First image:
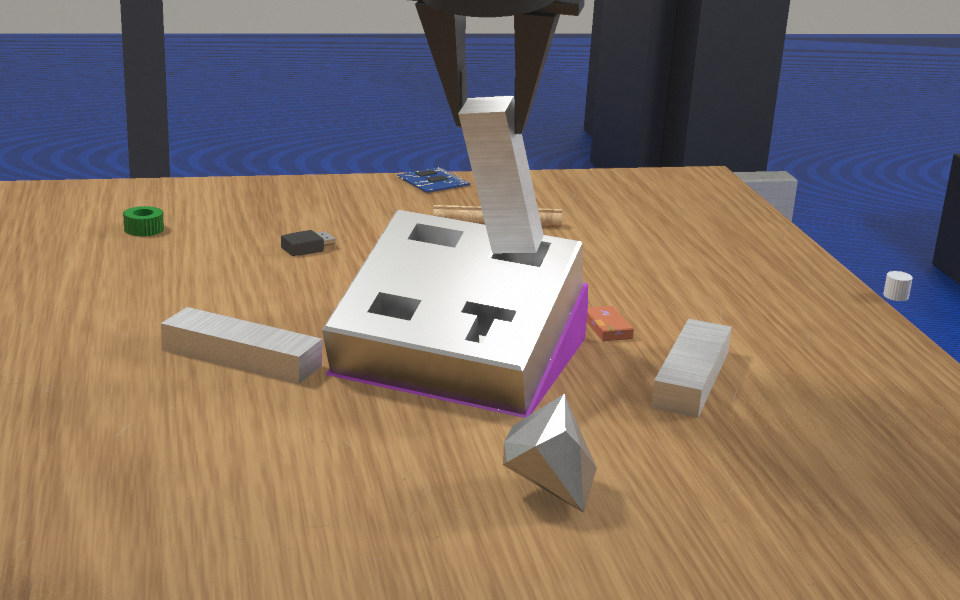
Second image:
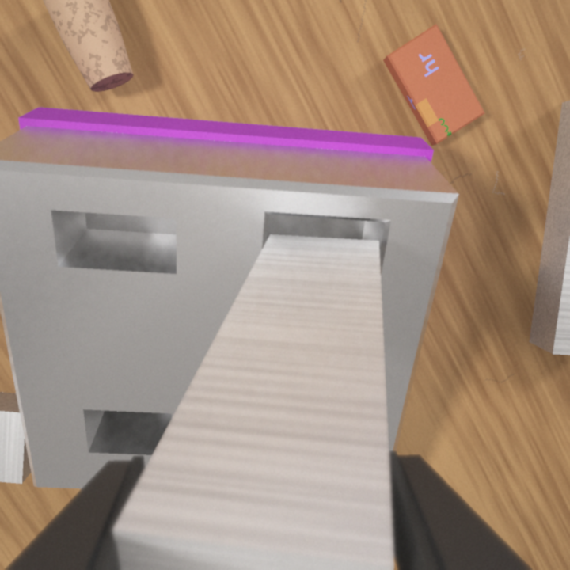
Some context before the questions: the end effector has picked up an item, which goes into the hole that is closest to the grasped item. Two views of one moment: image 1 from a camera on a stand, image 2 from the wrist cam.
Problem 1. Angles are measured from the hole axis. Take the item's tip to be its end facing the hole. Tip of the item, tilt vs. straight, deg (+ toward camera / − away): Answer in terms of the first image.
8°
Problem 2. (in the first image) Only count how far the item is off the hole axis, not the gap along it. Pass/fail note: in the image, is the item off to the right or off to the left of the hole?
Off to the left
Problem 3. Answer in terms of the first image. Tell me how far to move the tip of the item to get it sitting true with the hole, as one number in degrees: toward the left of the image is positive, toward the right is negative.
8°
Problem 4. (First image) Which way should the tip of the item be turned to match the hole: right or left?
Left
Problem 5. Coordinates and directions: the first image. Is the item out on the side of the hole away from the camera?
No
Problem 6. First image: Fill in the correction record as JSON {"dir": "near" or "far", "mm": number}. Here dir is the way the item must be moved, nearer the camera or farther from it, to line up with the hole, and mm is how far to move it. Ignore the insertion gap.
{"dir": "far", "mm": 1}
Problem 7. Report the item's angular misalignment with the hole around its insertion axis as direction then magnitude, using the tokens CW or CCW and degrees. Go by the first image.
CCW 4
